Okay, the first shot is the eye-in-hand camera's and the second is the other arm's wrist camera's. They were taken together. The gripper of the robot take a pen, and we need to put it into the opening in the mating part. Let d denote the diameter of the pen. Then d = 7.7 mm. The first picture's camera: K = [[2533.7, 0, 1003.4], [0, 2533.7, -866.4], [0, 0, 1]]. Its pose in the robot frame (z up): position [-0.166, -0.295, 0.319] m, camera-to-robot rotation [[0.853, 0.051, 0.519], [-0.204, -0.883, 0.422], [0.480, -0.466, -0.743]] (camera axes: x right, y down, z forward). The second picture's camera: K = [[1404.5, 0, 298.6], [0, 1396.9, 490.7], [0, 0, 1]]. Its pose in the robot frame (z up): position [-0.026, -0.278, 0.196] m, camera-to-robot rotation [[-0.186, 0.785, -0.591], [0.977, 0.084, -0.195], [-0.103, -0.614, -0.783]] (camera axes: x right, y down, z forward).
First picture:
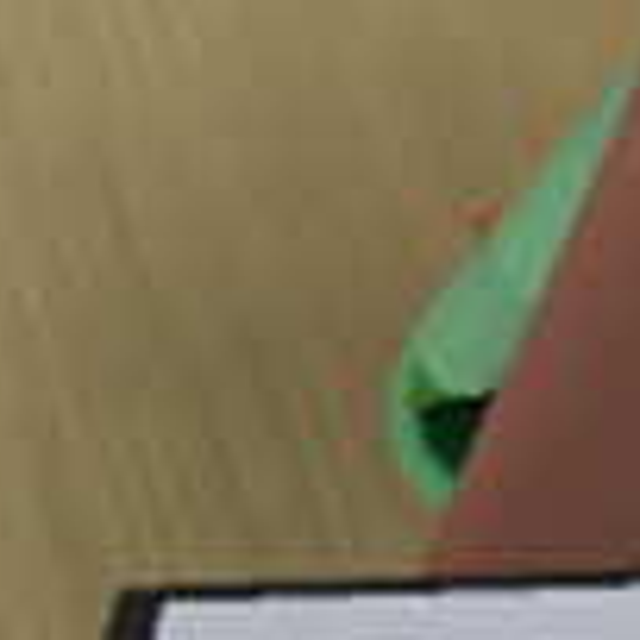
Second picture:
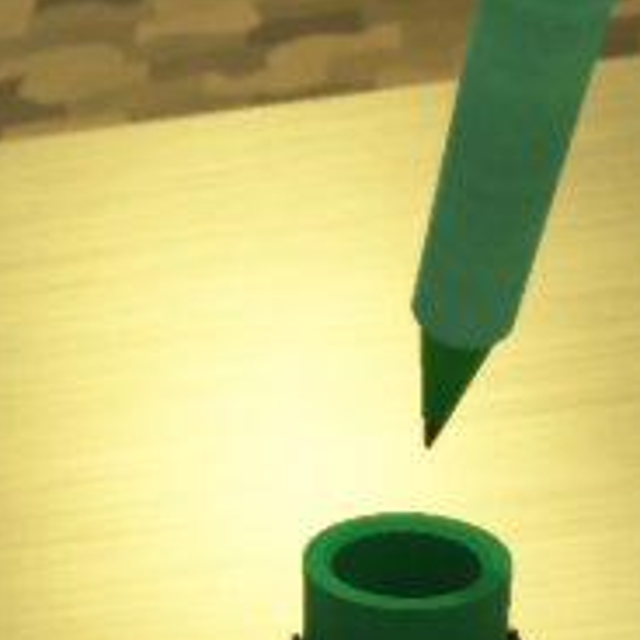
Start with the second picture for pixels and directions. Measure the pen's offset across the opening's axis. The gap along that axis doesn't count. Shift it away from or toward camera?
Toward
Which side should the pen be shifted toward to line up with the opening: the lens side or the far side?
the lens side
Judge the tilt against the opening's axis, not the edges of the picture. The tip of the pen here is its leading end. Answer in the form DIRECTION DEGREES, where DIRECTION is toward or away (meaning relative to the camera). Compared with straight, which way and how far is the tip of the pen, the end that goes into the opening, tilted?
away 28
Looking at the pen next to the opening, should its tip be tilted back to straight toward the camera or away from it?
Its tip should be tilted back toward the camera.
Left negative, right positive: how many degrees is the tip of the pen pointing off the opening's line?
-8°
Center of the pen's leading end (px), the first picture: (411, 404)
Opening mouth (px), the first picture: (495, 397)
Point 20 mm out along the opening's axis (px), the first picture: (454, 400)
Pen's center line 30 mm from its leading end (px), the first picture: (526, 273)
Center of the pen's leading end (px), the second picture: (427, 445)
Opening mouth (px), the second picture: (406, 557)
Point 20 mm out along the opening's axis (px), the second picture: (414, 319)
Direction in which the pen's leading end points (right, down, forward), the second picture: [-0.09, 0.60, 0.80]
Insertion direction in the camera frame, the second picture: [0.01, 0.91, 0.42]
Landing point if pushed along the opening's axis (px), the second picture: (424, 529)
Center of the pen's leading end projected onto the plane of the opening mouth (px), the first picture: (428, 403)
